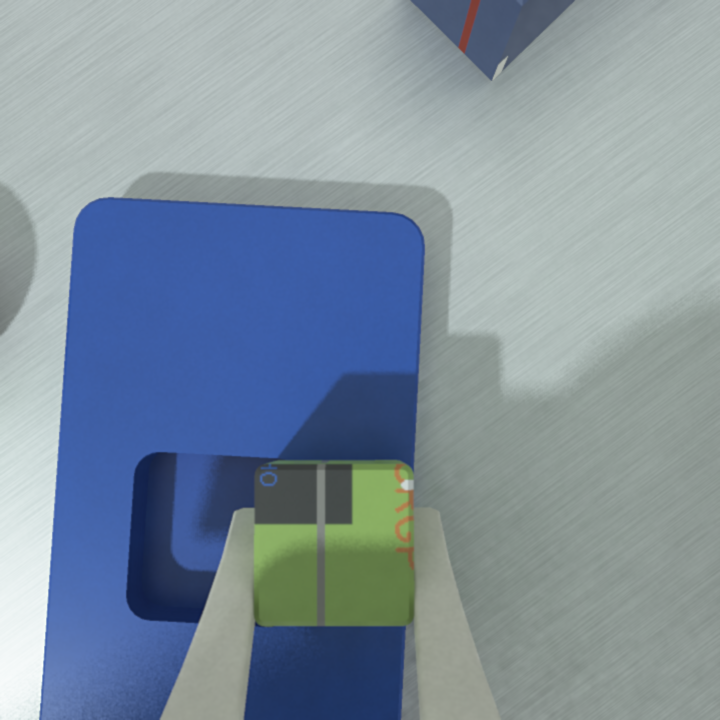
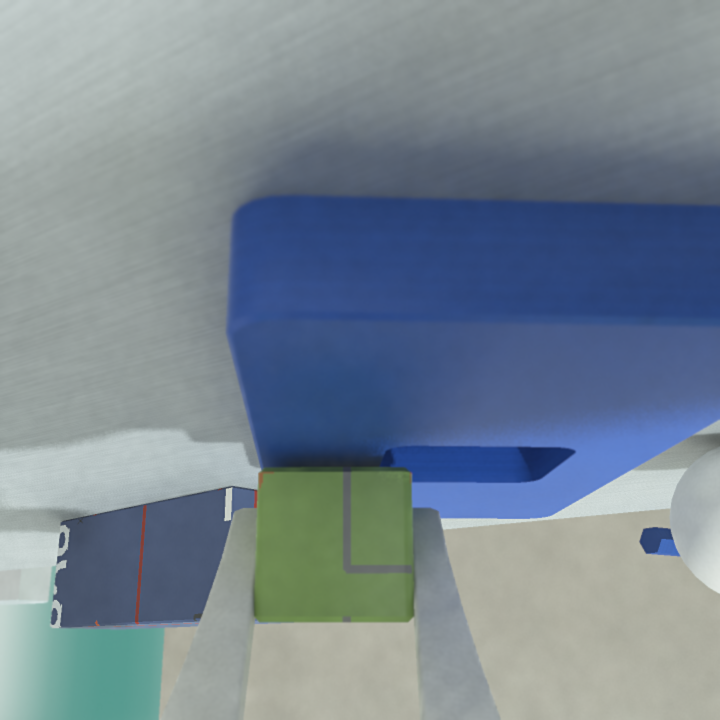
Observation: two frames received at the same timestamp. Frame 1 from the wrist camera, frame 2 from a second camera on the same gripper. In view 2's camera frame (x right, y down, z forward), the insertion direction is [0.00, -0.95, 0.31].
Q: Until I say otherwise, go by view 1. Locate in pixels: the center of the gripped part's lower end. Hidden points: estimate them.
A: [337, 529]
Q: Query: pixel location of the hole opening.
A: [213, 539]
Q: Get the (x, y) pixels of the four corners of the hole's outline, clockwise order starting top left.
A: [135, 450], [302, 459], [292, 628], [124, 619]
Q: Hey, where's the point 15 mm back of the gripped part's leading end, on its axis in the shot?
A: [335, 538]
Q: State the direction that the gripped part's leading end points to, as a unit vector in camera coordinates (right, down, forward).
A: [0.00, 0.09, 1.00]
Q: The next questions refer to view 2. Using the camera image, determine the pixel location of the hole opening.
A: [469, 466]
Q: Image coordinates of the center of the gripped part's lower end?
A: [336, 477]
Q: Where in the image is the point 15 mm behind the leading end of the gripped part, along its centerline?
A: [336, 568]
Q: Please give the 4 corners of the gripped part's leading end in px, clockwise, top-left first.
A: [263, 467], [406, 466], [400, 487], [276, 487]
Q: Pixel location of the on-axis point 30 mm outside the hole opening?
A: [476, 653]
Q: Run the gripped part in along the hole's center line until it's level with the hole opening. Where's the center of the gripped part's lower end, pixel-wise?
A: [336, 468]
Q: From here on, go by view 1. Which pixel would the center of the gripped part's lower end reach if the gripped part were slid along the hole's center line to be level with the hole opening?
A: [338, 527]
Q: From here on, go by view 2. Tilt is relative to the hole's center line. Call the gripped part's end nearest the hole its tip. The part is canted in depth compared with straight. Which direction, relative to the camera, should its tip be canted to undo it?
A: Away from the camera
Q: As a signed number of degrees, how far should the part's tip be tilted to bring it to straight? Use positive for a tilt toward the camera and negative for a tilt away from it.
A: -2°
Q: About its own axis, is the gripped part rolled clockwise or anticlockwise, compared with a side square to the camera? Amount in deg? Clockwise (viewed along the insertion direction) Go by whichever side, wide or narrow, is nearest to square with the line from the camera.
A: anticlockwise, 2°
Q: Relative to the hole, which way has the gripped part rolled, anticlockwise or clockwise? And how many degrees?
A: anticlockwise, 3°
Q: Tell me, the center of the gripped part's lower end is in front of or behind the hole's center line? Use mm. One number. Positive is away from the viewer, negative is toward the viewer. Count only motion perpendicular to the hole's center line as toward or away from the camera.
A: 0.9
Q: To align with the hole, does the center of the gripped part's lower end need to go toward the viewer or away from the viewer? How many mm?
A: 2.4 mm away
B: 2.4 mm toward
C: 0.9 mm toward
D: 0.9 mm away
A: C
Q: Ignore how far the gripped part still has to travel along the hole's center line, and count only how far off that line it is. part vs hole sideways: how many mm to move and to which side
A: 22.5 mm, right
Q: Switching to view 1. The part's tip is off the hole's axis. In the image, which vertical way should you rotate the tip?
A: Up
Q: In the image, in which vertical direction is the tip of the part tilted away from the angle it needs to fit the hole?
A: Down
